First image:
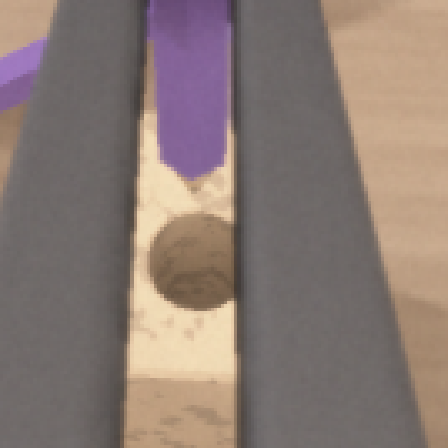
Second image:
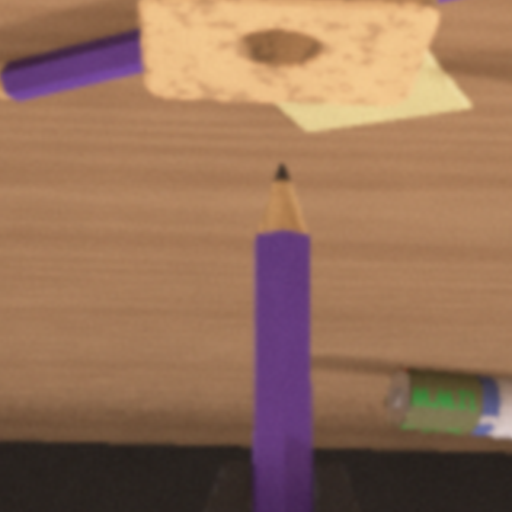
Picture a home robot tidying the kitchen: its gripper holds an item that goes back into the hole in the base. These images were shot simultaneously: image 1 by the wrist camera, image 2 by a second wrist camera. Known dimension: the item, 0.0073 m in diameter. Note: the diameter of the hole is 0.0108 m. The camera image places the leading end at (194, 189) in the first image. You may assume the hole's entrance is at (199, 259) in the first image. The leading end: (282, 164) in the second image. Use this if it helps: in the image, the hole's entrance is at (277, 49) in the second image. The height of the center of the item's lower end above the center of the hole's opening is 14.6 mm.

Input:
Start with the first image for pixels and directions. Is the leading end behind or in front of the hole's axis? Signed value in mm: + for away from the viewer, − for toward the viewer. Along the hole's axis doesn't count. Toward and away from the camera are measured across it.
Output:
0.4
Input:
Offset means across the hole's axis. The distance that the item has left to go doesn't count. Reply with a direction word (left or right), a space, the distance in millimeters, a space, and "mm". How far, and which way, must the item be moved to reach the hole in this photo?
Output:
right 0.8 mm
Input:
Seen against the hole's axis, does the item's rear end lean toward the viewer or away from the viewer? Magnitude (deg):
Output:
toward, 2°
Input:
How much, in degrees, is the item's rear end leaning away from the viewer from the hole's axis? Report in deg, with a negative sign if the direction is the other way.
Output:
-2
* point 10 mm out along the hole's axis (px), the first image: (201, 214)
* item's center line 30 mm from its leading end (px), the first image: (192, 33)
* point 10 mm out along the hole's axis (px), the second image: (276, 127)
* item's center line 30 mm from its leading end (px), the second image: (282, 412)
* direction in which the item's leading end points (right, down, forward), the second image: [0.00, -0.96, 0.27]
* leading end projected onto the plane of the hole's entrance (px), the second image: (284, 51)
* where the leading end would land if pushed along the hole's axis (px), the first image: (192, 255)
